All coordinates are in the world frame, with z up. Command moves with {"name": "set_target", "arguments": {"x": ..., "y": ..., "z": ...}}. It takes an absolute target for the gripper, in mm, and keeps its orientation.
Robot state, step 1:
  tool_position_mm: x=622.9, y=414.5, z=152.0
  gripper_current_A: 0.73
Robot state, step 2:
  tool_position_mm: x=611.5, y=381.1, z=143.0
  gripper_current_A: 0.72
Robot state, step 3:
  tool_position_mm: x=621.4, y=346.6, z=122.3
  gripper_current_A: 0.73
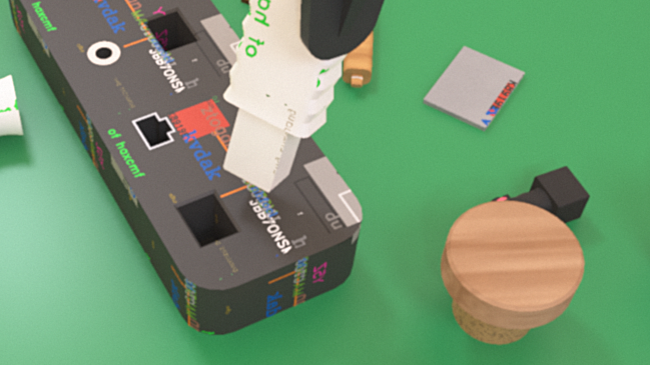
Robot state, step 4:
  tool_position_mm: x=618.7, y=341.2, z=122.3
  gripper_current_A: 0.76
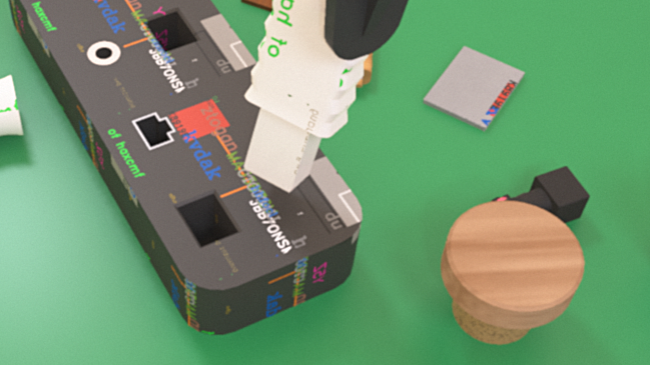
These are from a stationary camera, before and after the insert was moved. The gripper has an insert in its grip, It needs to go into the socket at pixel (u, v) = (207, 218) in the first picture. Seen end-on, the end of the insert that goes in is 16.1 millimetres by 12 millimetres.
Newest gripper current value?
0.76 A

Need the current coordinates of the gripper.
x=618.7, y=341.2, z=122.3

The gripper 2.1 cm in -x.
{"name": "set_target", "arguments": {"x": 597.7, "y": 341.2, "z": 122.3}}
